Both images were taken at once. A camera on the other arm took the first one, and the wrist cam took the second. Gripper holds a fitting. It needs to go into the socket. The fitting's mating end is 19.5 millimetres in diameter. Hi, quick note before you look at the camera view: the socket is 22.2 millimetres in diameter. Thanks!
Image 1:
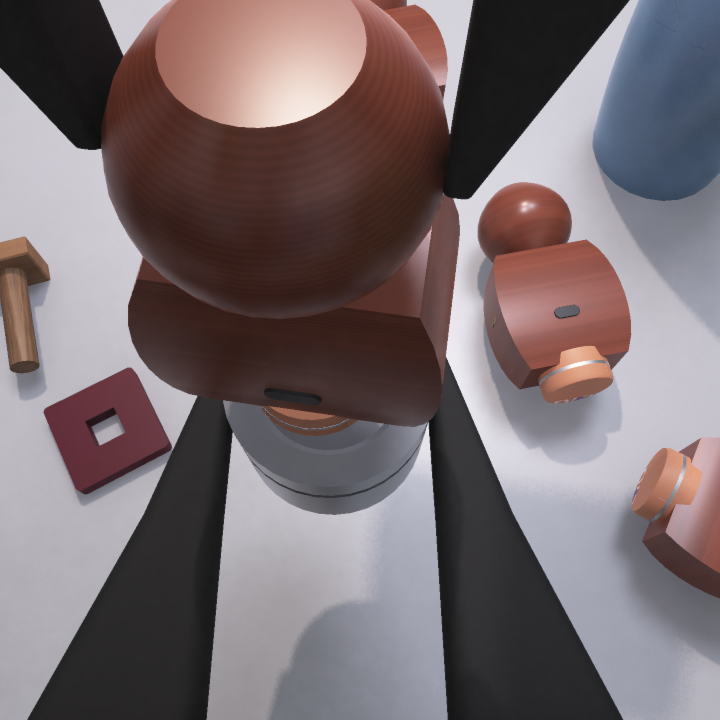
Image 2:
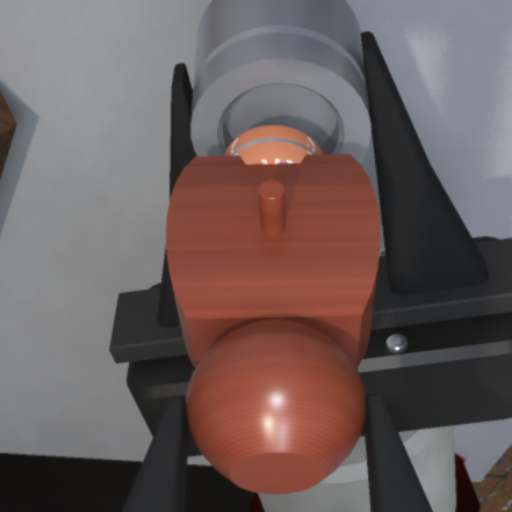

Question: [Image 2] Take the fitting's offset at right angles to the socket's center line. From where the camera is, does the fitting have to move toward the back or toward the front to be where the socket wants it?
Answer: front
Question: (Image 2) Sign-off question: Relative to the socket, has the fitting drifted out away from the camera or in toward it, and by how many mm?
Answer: Out away from the camera, 1 mm
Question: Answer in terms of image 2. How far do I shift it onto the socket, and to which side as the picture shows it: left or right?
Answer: 1 mm to the right
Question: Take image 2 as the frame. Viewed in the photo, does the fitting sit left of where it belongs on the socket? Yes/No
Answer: Yes
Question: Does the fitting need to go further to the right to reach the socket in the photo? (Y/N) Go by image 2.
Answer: Y
